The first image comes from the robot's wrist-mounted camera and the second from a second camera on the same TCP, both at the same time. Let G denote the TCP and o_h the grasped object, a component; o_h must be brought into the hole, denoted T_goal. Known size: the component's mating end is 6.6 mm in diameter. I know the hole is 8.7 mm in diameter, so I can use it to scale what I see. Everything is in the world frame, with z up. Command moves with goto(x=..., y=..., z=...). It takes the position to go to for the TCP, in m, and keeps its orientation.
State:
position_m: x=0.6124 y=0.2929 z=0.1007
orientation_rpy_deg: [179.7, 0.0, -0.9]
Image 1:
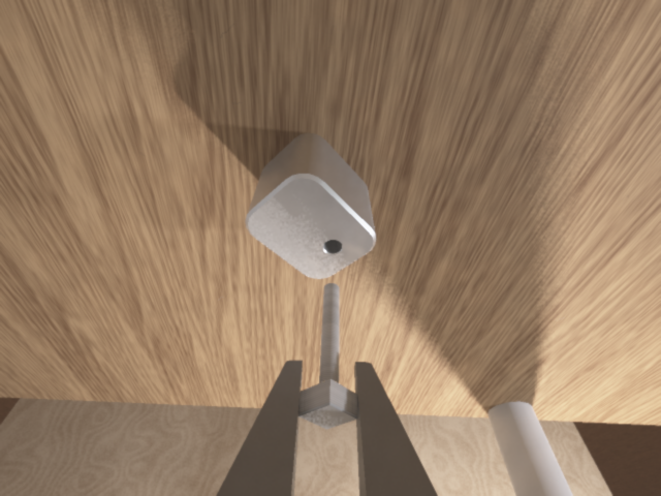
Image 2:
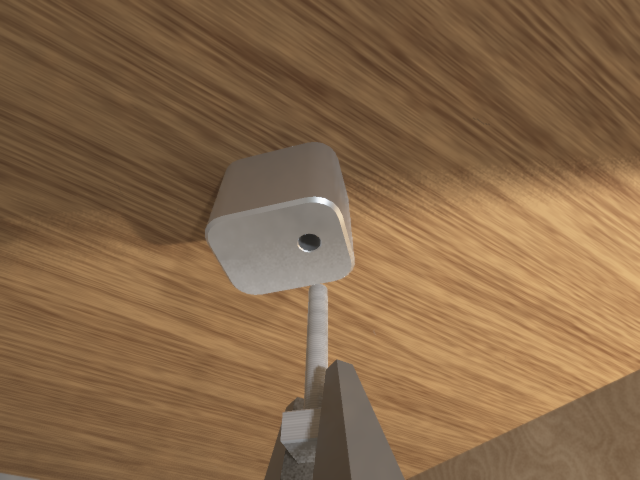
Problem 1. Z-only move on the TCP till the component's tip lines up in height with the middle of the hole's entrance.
goto(x=0.6124, y=0.2929, z=0.0790)
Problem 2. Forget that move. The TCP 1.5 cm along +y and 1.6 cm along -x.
goto(x=0.5964, y=0.3079, z=0.1007)
